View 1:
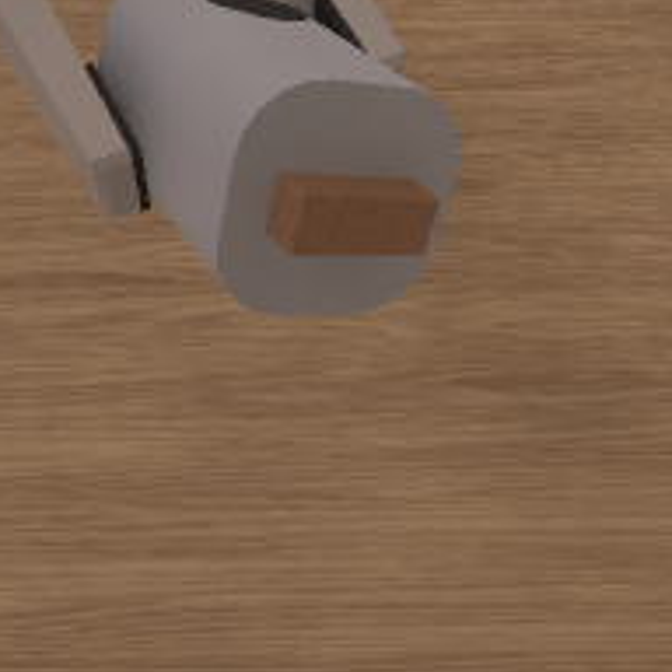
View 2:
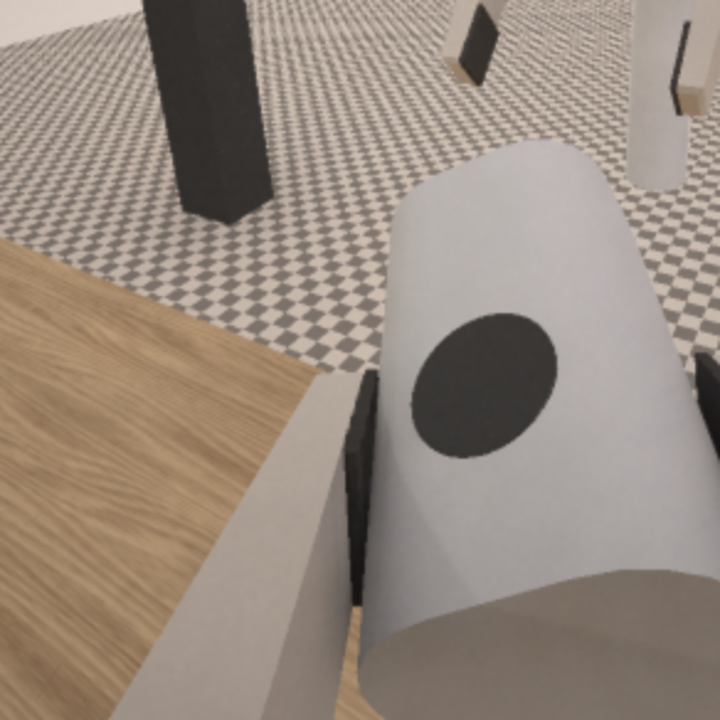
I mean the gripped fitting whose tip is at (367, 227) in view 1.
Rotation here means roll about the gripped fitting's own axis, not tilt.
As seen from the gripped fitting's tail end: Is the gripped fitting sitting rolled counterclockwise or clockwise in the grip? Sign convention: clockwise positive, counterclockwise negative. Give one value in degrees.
-24
